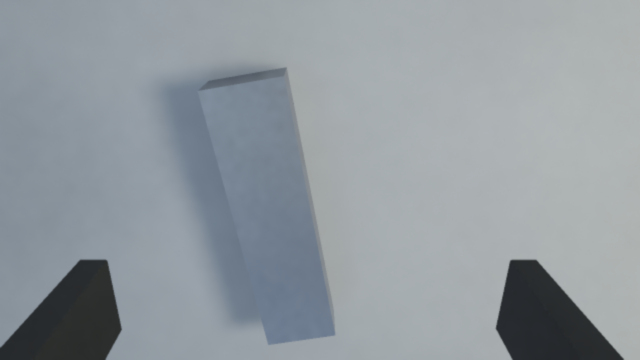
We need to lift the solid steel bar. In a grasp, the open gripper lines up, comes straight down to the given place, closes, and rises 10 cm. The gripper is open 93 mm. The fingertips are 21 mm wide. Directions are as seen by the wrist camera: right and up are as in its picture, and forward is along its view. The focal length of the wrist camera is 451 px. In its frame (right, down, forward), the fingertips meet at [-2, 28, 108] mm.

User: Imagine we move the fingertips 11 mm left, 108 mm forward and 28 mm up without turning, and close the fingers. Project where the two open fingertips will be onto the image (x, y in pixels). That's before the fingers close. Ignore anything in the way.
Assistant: [193, 179] and [388, 180]

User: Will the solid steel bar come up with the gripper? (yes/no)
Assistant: yes

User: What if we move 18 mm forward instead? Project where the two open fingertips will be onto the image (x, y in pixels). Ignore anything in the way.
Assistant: [144, 279] and [476, 279]

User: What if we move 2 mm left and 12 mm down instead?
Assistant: [107, 347] and [494, 345]

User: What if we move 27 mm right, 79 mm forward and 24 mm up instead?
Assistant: [268, 189] and [491, 189]

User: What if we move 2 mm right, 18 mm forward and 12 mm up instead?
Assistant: [151, 236] and [483, 236]

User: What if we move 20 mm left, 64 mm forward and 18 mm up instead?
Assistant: [140, 206] and [384, 207]

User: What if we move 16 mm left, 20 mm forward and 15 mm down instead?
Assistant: [88, 330] and [417, 329]

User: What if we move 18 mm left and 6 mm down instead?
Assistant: [39, 323] and [428, 322]

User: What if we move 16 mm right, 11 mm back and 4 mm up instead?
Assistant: [167, 289] and [596, 288]
